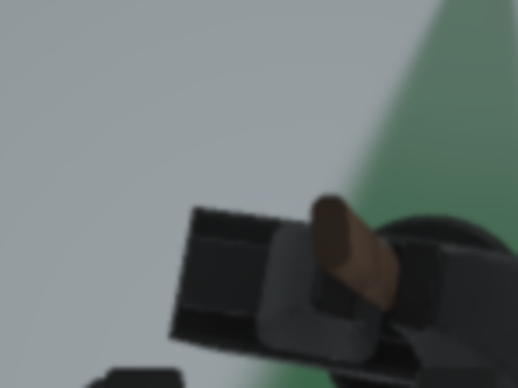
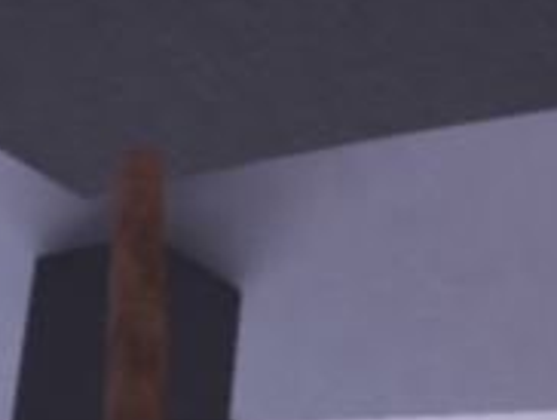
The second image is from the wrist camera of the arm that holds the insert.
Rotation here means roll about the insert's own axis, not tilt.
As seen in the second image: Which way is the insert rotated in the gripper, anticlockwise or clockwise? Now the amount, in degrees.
Clockwise, 15°
